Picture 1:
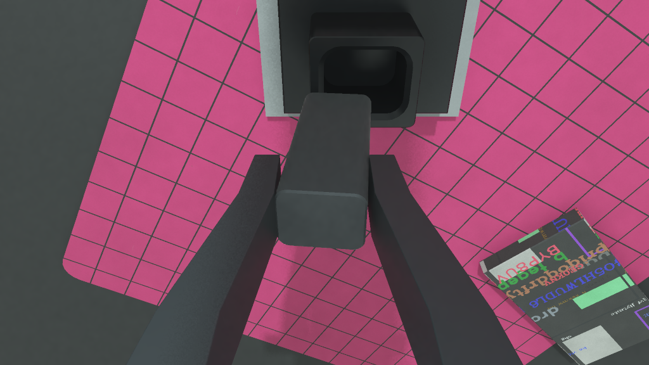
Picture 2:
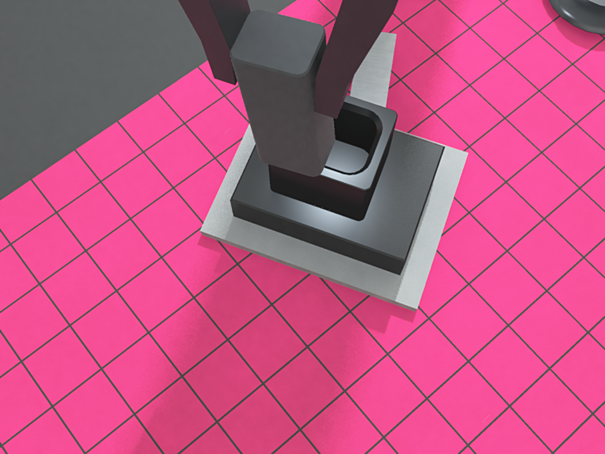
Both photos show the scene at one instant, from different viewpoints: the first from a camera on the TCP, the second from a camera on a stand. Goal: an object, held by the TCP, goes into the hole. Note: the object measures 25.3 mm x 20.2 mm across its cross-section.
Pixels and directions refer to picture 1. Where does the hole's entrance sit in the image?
[364, 85]

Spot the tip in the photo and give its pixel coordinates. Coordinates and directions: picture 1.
[337, 116]

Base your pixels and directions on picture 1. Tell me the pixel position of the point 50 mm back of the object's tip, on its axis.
[325, 193]

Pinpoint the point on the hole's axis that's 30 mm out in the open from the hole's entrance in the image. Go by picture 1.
[371, 122]

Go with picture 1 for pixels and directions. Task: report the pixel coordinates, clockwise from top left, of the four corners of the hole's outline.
[323, 51], [409, 51], [402, 115], [323, 115]

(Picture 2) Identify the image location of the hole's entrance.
[333, 133]

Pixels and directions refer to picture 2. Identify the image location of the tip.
[297, 147]

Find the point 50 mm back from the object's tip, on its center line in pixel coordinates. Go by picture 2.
[282, 68]

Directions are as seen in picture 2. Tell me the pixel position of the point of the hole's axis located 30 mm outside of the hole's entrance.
[336, 91]

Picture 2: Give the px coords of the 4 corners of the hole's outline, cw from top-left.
[307, 94], [382, 118], [360, 175], [283, 148]

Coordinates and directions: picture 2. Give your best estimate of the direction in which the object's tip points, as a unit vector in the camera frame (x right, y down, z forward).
[0.08, 0.41, 0.91]

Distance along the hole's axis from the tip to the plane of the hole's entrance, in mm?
3 mm

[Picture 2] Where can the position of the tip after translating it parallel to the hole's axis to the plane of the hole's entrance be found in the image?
[297, 151]

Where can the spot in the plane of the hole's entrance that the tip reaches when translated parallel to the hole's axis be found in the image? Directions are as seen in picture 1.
[337, 113]

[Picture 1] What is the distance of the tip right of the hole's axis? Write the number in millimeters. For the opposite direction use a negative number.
-12

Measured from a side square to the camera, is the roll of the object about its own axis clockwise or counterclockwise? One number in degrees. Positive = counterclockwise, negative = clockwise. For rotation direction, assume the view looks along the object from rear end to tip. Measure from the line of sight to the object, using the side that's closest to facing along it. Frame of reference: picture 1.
7

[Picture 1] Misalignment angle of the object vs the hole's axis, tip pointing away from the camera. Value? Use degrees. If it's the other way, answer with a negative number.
1

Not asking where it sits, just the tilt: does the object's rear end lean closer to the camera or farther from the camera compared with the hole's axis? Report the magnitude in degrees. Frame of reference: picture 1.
closer, 1°

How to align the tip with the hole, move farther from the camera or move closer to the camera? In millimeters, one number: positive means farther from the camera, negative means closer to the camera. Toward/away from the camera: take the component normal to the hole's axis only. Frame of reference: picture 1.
-11

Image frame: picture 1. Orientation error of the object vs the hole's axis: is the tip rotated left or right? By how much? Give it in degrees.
right, 6°

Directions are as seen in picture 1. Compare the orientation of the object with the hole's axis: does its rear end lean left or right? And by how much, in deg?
left, 6°
